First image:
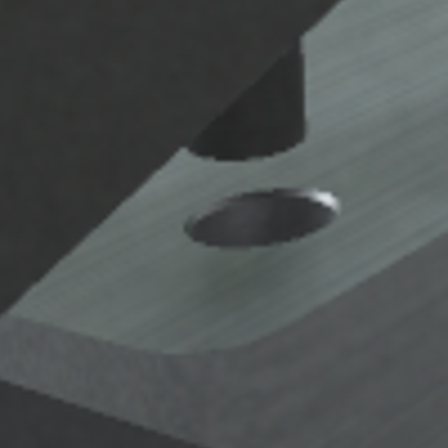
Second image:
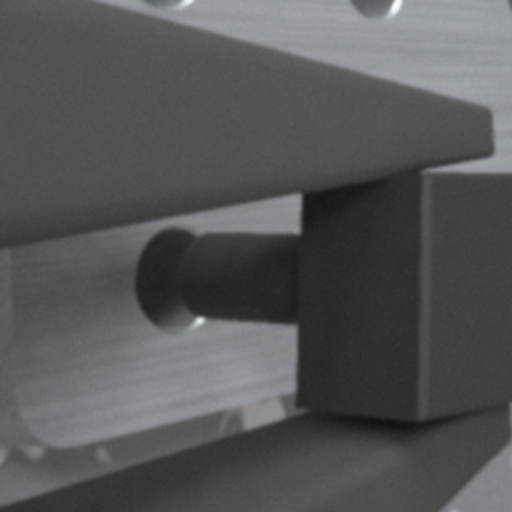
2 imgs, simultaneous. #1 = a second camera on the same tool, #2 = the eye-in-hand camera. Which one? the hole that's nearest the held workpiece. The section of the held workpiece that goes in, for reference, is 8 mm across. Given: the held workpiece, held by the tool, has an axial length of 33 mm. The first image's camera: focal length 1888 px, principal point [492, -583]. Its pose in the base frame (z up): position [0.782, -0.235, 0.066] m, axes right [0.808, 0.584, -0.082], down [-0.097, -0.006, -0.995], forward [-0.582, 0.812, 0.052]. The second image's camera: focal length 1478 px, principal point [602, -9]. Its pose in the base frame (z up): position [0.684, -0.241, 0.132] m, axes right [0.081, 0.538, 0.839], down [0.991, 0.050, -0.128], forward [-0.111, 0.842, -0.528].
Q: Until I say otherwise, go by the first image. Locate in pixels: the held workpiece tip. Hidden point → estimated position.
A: [245, 137]

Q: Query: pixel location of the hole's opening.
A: [262, 217]

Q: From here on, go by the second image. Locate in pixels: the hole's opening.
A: [178, 279]

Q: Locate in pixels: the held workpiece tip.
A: [211, 275]

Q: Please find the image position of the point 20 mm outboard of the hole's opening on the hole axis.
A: [334, 273]

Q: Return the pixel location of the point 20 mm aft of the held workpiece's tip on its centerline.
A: [375, 282]

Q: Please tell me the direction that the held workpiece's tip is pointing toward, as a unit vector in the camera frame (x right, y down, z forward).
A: [-0.84, 0.07, 0.54]

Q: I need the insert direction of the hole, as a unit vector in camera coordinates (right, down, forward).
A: [-0.84, 0.13, 0.53]

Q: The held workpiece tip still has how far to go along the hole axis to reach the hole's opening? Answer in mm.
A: 5.3 mm

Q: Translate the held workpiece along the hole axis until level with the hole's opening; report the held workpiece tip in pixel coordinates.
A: [171, 276]

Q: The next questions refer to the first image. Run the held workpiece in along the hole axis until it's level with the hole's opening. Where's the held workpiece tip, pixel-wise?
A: [251, 220]

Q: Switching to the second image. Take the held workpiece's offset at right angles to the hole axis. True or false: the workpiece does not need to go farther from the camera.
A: False

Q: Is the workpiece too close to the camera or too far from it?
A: Too close

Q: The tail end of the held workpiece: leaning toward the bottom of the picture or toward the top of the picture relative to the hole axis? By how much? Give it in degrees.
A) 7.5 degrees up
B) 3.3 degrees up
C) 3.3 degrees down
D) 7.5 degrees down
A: C

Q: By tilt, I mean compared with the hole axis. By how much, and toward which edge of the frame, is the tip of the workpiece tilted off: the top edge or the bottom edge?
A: 3.3° toward the top edge
